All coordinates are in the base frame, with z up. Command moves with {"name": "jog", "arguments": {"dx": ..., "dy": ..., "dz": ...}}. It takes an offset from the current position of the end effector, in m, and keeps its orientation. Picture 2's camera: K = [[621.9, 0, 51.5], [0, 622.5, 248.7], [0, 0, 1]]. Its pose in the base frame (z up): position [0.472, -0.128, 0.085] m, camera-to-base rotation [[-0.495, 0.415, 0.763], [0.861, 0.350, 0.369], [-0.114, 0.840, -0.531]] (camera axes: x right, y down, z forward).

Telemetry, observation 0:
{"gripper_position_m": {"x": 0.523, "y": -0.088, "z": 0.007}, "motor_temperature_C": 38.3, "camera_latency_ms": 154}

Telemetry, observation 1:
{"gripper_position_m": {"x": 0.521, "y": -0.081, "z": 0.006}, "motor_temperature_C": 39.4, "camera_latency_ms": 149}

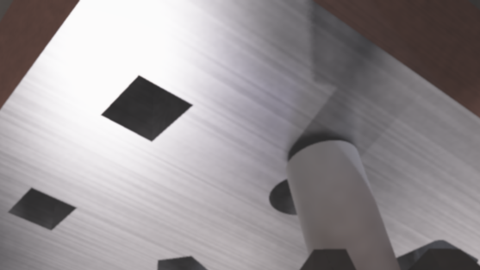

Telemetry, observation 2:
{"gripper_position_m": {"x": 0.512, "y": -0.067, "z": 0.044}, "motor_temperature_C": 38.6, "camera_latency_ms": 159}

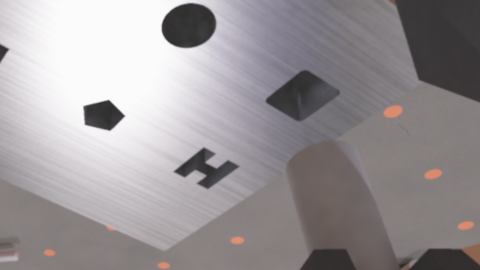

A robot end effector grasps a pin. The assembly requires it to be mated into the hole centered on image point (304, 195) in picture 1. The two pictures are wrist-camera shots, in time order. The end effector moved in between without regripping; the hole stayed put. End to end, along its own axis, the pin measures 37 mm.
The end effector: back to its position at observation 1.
{"name": "jog", "arguments": {"dx": 0.009, "dy": -0.014, "dz": -0.038}}
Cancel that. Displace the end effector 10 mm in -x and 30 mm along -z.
{"name": "jog", "arguments": {"dx": -0.010, "dy": 0.000, "dz": -0.030}}
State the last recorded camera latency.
159 ms
